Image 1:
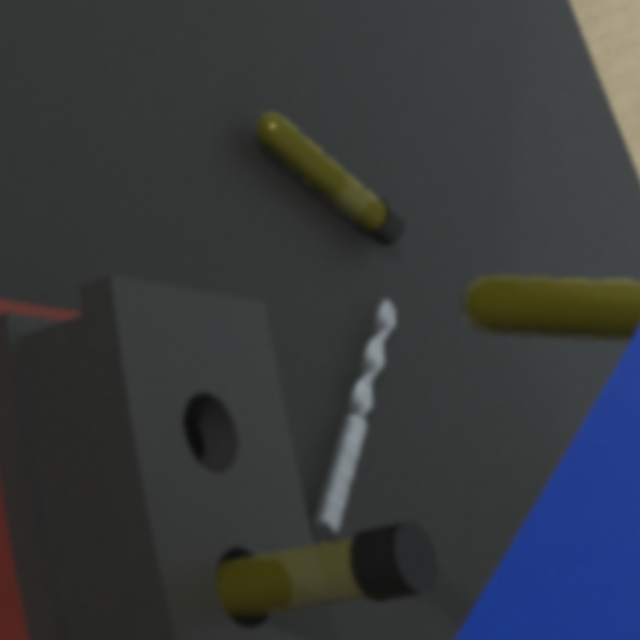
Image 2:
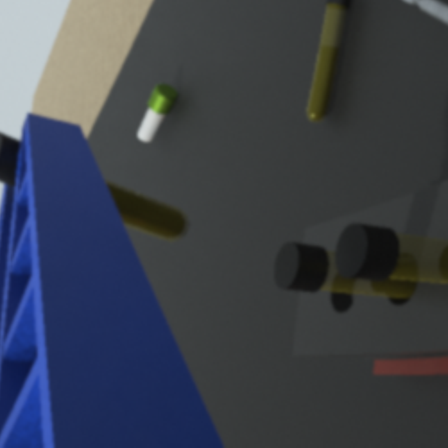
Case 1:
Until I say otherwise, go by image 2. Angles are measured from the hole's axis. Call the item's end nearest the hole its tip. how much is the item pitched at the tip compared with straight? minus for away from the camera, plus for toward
-17°
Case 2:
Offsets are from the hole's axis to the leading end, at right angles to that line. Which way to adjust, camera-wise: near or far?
Near.
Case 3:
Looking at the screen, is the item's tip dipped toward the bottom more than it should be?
Yes
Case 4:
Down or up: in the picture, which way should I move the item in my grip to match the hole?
down
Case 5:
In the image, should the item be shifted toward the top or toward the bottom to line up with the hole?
Toward the bottom
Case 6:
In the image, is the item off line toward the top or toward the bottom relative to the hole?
Toward the top
